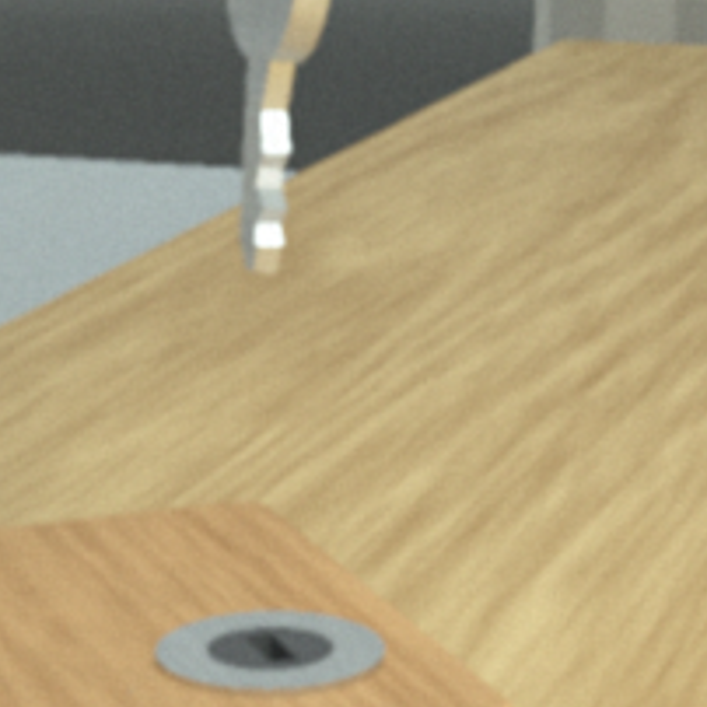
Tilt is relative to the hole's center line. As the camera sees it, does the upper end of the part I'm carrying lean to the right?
Yes
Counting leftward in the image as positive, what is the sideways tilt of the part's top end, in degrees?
-4°
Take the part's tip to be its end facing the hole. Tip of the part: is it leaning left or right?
Left.
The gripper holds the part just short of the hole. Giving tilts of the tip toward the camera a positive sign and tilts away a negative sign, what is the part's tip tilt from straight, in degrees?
+5°
